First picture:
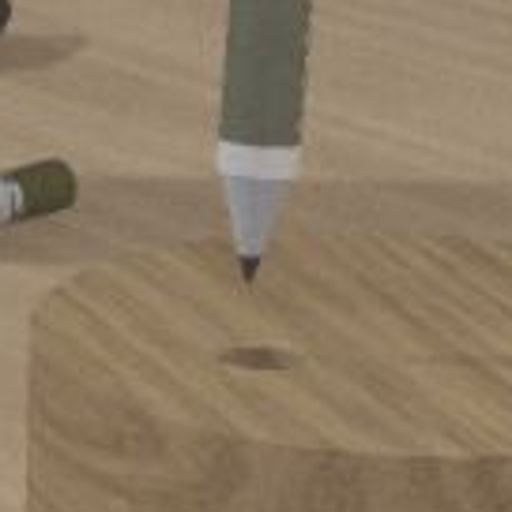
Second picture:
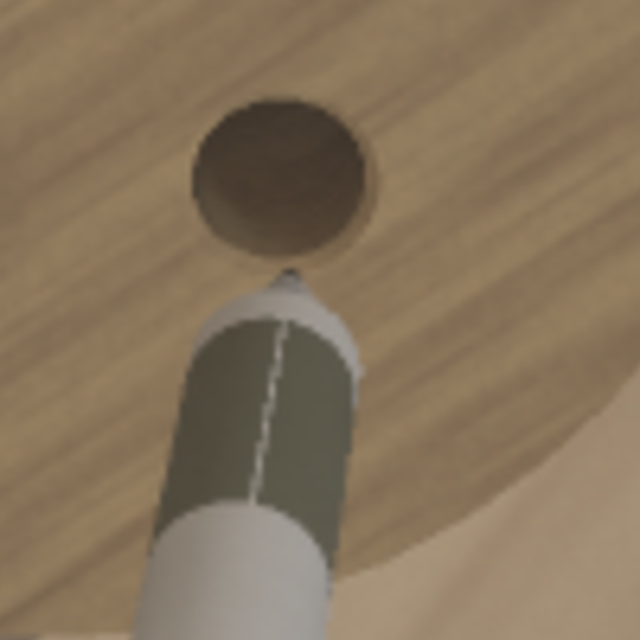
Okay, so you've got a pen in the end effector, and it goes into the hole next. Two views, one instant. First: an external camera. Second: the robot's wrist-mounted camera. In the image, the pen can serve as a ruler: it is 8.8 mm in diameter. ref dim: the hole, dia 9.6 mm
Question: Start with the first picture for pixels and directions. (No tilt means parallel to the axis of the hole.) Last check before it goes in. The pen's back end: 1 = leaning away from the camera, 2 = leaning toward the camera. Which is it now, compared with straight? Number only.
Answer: 1
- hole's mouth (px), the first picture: (261, 353)
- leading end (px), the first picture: (248, 281)
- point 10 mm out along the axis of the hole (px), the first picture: (265, 265)
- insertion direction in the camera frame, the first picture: [-0.07, 0.95, 0.30]
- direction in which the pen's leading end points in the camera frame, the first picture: [-0.10, 0.98, 0.18]
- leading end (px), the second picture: (291, 276)
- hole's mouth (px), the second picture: (279, 184)
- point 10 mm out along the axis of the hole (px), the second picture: (289, 260)
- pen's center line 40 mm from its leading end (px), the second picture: (230, 628)
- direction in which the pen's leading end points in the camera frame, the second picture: [0.09, -0.29, 0.95]
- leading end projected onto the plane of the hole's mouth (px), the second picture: (282, 213)
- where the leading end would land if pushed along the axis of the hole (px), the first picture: (245, 352)
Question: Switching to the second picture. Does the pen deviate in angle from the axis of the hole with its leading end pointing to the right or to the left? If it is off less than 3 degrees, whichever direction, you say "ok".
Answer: right
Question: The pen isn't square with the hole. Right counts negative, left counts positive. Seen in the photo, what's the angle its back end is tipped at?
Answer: 7.0°
